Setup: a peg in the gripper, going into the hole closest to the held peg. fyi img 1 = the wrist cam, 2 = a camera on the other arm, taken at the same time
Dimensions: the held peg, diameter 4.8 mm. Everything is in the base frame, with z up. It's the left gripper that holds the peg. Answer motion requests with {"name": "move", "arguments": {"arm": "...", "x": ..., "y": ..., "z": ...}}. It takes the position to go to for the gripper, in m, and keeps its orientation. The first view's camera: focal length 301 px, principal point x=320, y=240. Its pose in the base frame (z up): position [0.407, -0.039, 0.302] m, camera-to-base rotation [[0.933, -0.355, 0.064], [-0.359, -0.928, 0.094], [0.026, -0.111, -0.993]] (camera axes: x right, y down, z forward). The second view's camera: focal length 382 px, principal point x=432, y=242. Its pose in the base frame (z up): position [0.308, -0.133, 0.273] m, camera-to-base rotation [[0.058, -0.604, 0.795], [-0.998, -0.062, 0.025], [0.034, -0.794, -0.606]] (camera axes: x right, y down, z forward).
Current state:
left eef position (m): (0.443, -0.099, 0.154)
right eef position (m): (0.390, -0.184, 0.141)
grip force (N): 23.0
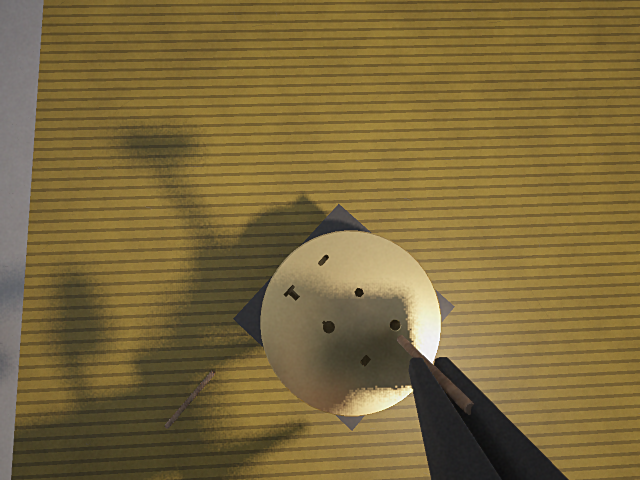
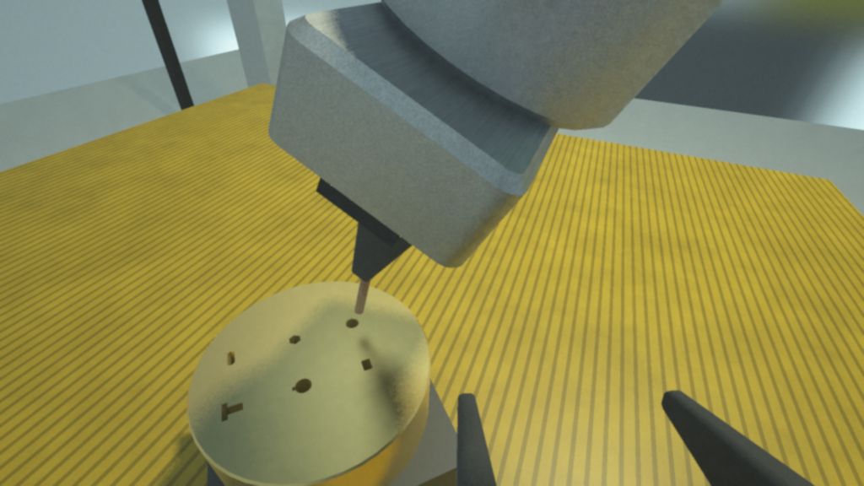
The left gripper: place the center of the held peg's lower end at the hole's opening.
{"name": "move", "arguments": {"arm": "left", "x": 0.445, "y": -0.094, "z": 0.142}}
